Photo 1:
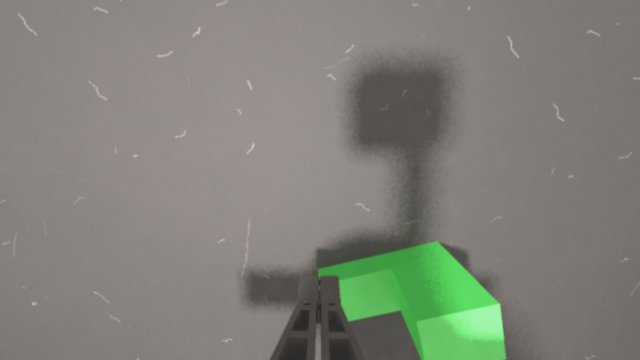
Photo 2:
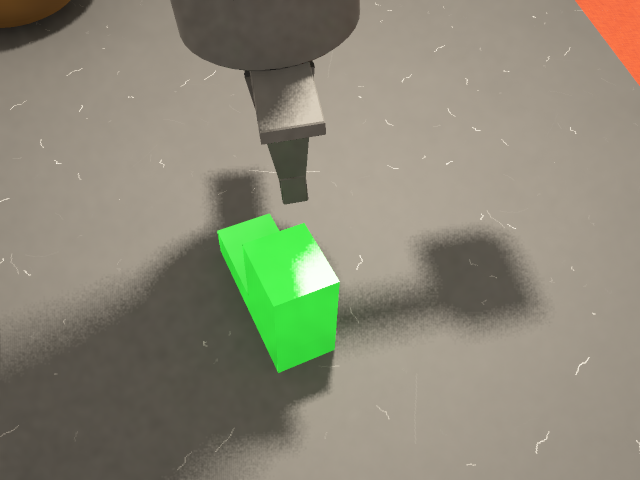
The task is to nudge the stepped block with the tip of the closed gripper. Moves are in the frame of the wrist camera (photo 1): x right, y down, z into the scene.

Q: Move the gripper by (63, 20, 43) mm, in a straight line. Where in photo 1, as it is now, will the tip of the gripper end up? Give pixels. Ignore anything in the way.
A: (410, 286)

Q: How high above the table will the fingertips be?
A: -3 mm

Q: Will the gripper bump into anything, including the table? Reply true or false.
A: true

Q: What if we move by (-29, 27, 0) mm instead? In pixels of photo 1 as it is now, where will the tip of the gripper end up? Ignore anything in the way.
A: (263, 335)
